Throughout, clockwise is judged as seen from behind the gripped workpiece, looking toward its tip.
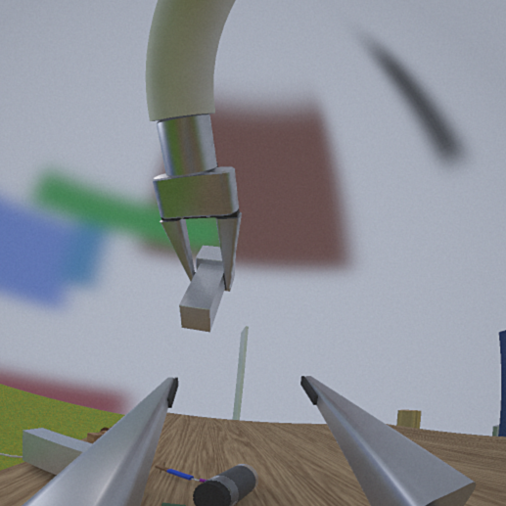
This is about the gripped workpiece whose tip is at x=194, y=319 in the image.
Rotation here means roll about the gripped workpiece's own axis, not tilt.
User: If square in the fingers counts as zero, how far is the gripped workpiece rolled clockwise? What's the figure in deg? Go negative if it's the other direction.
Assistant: -8

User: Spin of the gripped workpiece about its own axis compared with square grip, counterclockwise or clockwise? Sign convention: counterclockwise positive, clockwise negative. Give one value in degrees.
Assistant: 8
